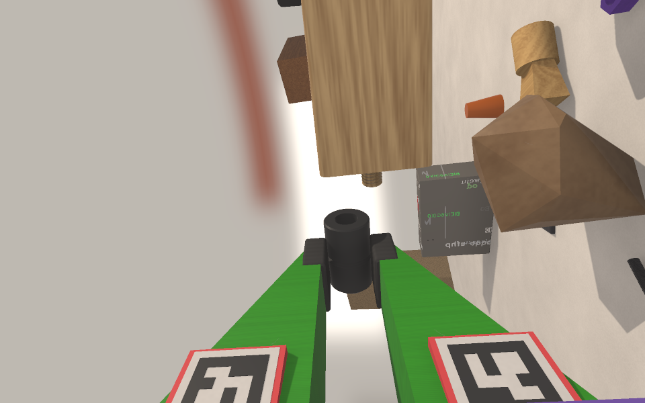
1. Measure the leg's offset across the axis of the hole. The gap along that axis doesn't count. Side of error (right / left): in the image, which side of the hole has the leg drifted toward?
Right

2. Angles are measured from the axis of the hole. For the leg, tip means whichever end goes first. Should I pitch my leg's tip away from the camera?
No.

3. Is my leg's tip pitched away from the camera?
Yes.

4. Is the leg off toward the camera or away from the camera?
away from the camera
